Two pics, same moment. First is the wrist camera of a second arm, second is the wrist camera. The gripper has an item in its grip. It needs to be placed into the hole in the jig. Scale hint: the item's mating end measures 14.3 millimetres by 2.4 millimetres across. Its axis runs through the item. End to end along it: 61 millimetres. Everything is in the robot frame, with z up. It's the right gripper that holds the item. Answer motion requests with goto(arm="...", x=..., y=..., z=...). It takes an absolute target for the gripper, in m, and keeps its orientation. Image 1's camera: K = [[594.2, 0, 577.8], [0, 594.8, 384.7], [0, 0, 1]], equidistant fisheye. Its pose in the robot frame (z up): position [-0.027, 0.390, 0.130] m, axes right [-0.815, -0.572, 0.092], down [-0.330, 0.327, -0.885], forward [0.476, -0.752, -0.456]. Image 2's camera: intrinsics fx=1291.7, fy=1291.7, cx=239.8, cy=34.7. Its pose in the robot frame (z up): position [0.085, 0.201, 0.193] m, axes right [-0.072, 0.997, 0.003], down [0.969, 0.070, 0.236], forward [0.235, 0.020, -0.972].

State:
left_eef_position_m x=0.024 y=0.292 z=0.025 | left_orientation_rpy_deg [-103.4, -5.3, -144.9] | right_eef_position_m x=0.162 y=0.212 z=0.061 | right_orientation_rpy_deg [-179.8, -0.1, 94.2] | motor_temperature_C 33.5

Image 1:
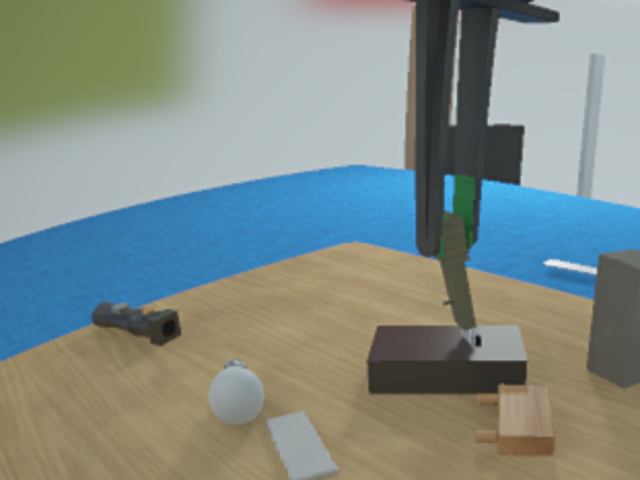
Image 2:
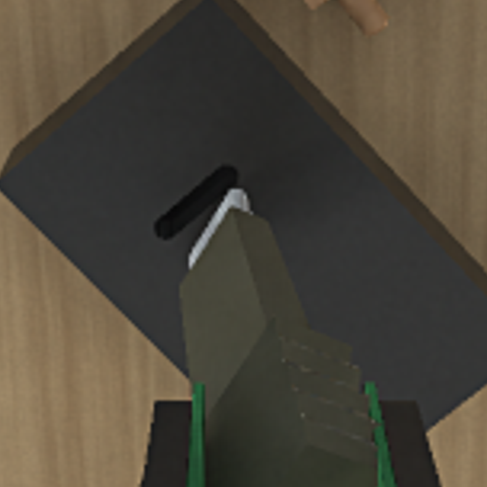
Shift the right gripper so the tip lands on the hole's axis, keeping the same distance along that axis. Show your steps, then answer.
Now at x=0.162 y=0.212 z=0.061
Move by x=-0.003 y=-0.003 z=0.000
x: 0.162 - 0.003 = 0.159
y: 0.212 - 0.003 = 0.209
z: 0.061 + 0.000 = 0.061
Answer: goto(arm="right", x=0.159, y=0.209, z=0.061)
